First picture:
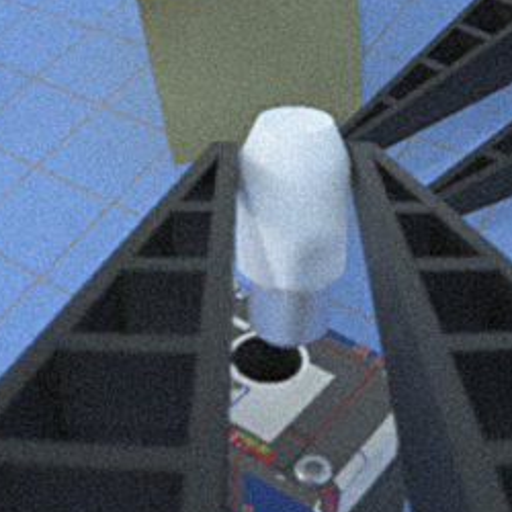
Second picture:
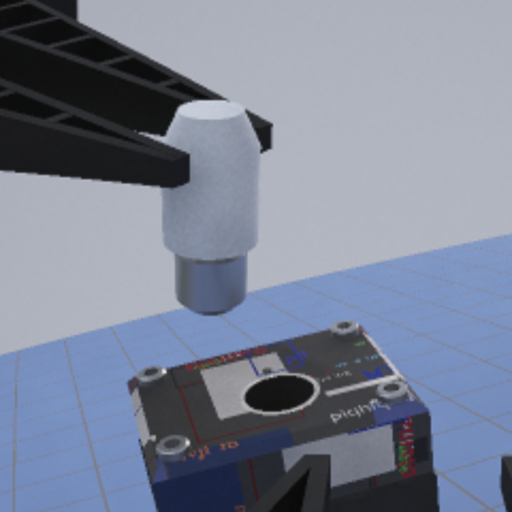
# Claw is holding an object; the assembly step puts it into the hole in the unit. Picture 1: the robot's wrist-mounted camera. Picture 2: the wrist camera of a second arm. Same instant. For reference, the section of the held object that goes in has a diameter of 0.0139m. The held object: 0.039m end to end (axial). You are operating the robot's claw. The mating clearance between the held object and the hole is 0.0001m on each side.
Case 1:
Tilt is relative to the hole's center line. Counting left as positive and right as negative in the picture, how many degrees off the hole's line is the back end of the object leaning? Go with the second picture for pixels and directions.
-8°

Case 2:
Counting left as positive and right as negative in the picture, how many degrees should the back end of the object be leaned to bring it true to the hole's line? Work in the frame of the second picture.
8°

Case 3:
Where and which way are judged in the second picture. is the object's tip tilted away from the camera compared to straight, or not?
yes

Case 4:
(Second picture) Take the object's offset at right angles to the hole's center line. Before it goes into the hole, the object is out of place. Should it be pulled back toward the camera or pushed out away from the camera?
Pulled back

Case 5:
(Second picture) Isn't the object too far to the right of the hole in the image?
No

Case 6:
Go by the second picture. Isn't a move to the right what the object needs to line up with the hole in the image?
Yes
